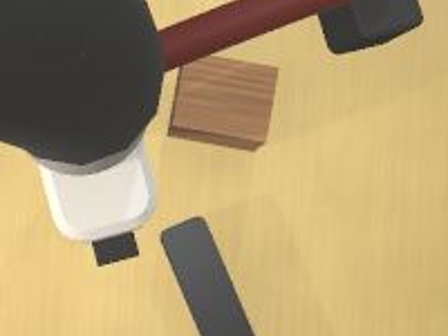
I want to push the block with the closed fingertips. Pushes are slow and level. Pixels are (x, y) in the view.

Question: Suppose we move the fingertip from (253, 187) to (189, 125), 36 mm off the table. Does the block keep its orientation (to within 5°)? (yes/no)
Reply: no
